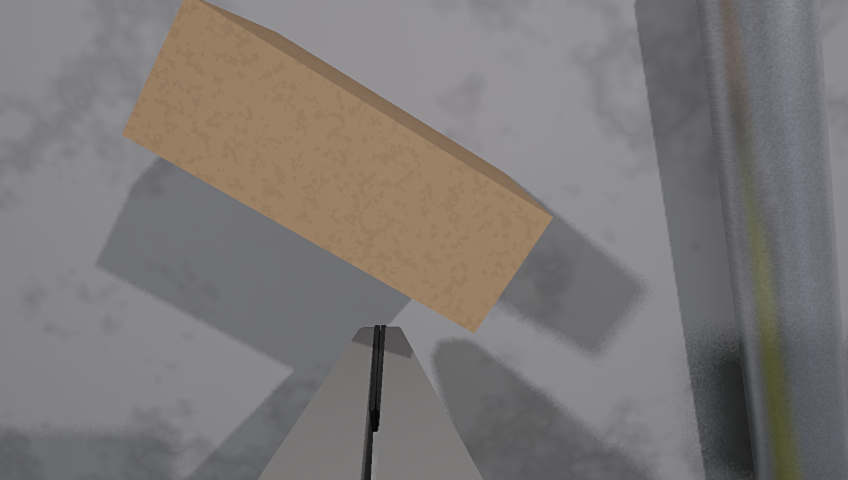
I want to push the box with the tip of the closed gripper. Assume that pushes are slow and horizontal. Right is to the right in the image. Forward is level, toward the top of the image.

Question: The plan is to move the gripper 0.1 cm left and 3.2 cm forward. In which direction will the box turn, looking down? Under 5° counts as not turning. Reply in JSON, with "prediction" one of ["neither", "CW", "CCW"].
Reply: {"prediction": "CCW"}

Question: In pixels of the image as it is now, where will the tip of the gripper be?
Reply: [375, 189]

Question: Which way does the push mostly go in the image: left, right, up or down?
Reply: up

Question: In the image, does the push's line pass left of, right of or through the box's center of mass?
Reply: Right of it
